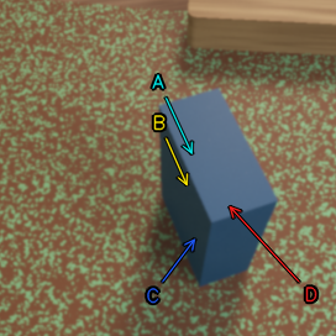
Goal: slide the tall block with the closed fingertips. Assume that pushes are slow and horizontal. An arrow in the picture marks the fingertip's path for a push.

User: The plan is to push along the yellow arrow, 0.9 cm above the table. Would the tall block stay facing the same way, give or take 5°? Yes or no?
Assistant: Yes

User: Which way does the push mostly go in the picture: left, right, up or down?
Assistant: down

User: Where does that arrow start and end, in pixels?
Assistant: From (166, 138) to (186, 184)
